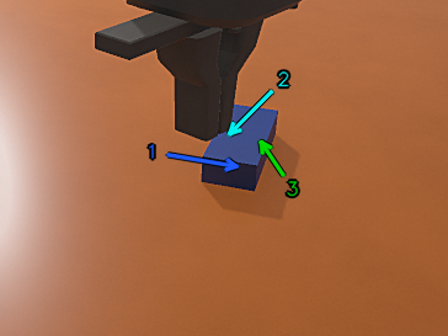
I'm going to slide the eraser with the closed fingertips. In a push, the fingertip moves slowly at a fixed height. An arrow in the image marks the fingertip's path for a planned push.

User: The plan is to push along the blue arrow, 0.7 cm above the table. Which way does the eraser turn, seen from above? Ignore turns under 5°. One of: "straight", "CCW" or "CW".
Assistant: CCW
